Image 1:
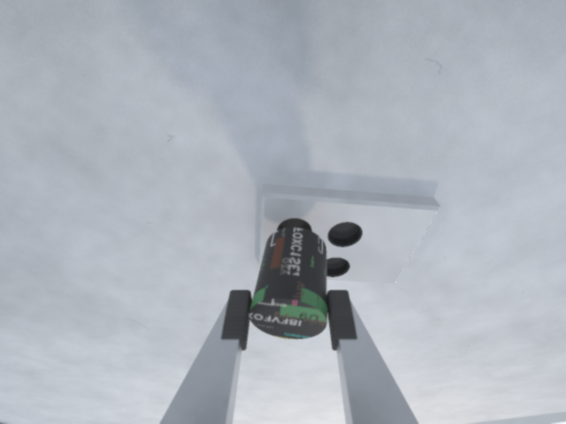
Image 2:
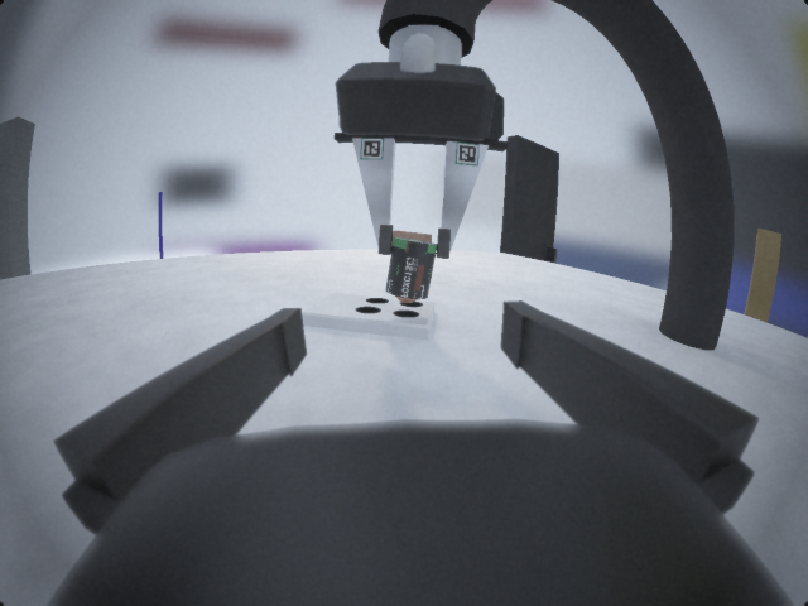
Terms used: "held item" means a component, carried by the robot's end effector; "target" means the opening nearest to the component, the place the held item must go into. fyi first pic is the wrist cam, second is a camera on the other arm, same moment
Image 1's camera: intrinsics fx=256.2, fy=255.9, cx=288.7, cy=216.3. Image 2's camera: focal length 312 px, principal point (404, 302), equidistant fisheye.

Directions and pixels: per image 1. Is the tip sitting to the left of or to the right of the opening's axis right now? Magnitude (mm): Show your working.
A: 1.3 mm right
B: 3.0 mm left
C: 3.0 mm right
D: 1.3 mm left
Tip at (296, 241), opening at (294, 231)
Gap along the axis ≈ 10.9 mm
Pushed straight in, it lands at (296, 228)
Its miss has a component of 2.1 px to the right
Scale that way ≈ 1.63 px/mm
Offset = 2.1 / 1.63 = 1.3 mm
Answer: A
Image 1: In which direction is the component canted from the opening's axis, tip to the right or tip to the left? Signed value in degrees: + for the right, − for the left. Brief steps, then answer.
Tip at (296, 241)
30 mm back along its center line: (291, 284)
If it were straight, that would be at (298, 284)
The difference has a component of 6.5 px to the left
At about 2.04 px/mm, that's 6.5 / 2.04 = 3.2 mm
Its tail end leans asin(3.2 / 30) = 6° that way, so its tip points to the right
Answer: +6
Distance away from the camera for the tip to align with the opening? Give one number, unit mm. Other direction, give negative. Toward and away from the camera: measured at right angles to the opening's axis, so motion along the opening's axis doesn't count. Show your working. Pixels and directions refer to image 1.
Image 1: tip at (296, 241), opening at (294, 231)
Image 2: tip at (405, 301), opening at (406, 313)
Let g be the gap along the axis, d the offset away from image 1's camera, and s the offset to the right in image 1
s ≈ 1.3 mm
In image 1 it looks 5.6 mm out along the axis: 0.68 g + 0.73 d = 5.6
In image 2 it looks 9.7 mm out along the axis: 0.96 g + 0.29 d = 9.7
Solving: g = 10.8 mm, d = -2.4 mm
Answer: +2.4
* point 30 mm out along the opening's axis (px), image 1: (295, 270)
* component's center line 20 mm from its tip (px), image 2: (409, 276)
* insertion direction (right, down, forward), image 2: [-0.06, 0.96, 0.26]
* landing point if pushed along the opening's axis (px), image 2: (404, 314)
